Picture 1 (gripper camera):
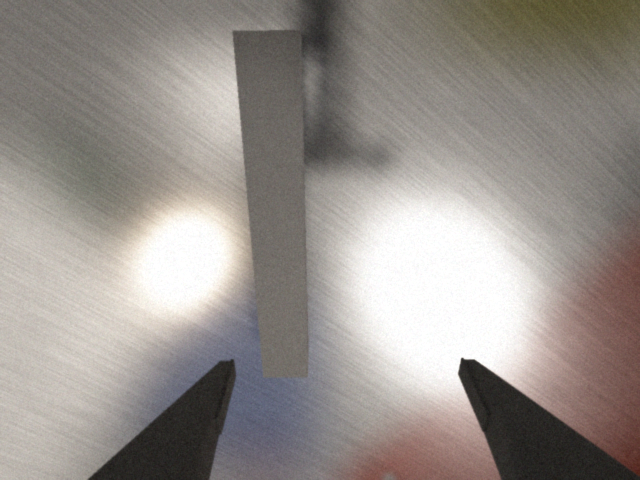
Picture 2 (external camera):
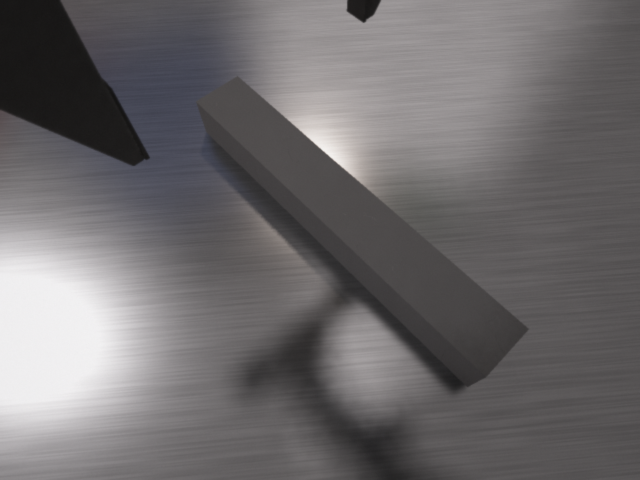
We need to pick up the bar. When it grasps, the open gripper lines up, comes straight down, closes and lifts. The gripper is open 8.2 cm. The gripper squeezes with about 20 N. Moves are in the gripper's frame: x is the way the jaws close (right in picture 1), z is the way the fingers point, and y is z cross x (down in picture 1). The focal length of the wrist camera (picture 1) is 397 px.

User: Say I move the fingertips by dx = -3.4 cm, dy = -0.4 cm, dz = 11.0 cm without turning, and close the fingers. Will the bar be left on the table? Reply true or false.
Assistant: false

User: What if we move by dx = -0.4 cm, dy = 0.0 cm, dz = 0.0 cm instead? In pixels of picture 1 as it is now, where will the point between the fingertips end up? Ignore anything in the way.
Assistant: (335, 366)

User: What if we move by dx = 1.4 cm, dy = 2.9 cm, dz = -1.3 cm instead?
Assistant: (385, 450)
